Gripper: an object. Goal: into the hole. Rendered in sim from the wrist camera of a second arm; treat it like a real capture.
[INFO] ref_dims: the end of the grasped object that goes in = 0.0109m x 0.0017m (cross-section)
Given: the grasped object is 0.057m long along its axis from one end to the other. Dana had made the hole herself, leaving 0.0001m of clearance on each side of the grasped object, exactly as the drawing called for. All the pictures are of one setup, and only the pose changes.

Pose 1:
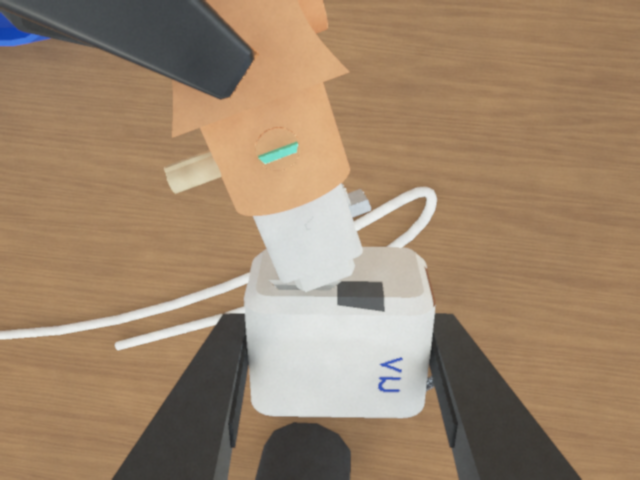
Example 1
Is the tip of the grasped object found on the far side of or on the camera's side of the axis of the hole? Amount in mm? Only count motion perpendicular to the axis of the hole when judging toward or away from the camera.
2.3 mm to the camera's side

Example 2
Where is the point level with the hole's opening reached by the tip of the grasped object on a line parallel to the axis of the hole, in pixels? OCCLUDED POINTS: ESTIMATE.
(327, 292)

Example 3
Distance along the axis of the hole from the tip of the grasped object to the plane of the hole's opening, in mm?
2.4 mm

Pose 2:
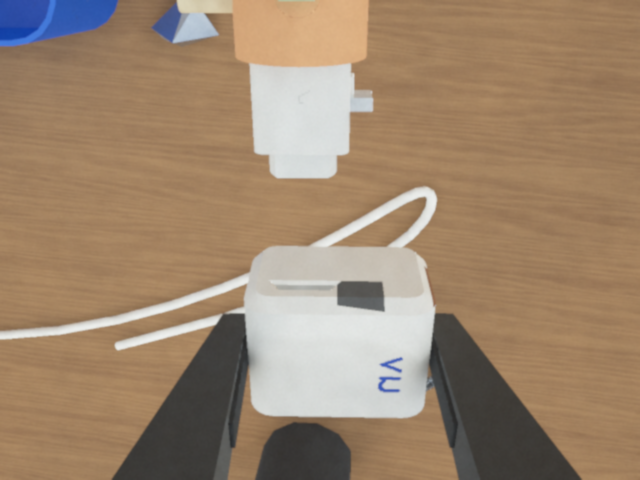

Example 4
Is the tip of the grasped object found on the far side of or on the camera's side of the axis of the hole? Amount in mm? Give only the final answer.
0.0 mm

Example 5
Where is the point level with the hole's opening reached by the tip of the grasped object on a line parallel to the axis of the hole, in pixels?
(304, 285)

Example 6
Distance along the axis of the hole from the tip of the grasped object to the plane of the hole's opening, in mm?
21.3 mm
